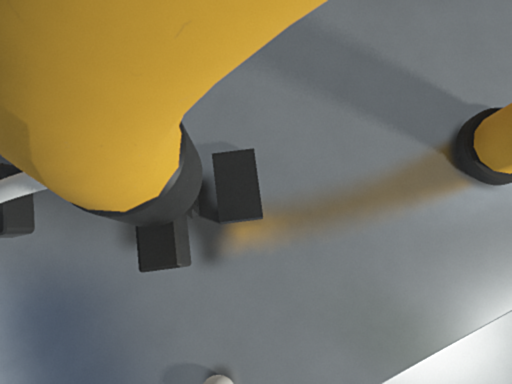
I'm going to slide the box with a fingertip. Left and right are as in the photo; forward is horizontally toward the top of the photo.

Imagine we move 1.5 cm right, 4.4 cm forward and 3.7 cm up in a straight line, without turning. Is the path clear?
Yes
